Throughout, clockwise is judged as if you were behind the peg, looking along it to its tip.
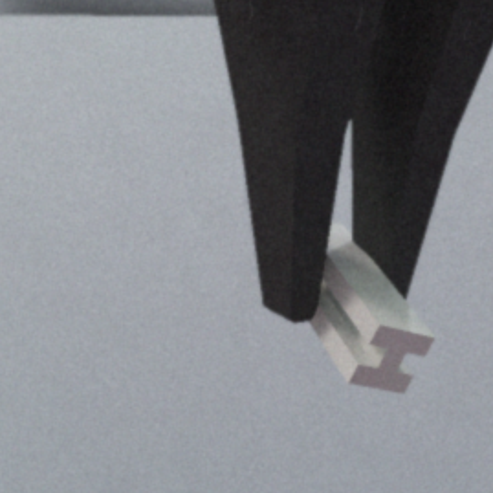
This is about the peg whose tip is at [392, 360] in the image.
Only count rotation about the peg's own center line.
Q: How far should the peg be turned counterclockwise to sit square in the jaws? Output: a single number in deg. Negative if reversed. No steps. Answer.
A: -14
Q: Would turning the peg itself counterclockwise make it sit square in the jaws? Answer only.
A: no
